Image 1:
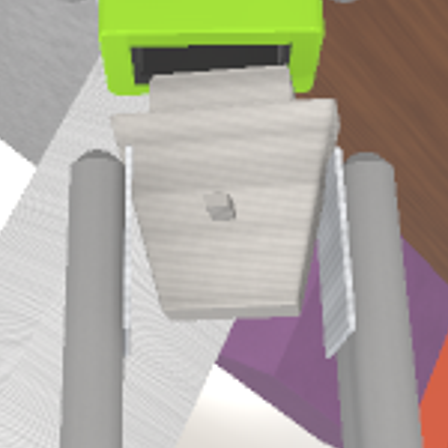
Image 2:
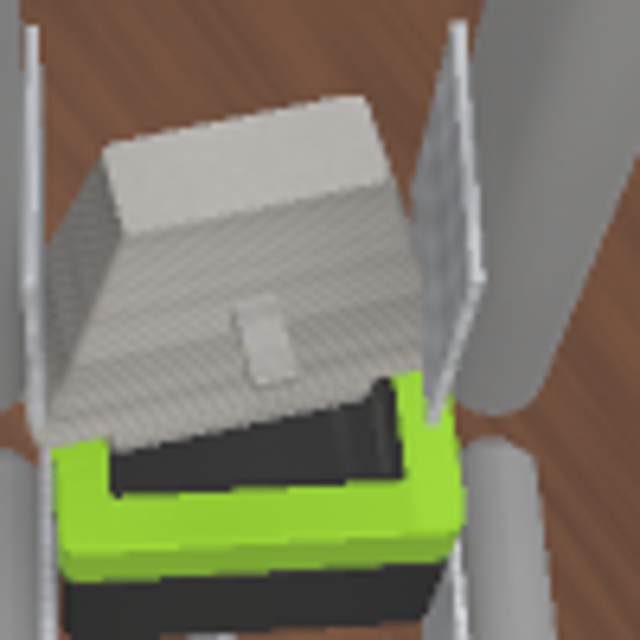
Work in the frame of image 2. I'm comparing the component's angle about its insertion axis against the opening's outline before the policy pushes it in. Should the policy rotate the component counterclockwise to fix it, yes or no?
No.

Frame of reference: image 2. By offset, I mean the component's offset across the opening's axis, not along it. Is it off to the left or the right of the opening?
left

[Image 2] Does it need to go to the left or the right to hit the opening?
right

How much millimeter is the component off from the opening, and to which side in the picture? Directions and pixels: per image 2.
2.5 mm to the left

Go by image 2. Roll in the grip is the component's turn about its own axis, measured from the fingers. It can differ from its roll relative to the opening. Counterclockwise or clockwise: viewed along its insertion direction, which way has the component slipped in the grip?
It has slipped counterclockwise in the grip.

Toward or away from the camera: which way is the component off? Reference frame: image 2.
Away from the camera

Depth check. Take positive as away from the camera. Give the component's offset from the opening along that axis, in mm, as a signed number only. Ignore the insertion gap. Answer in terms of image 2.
+2.5
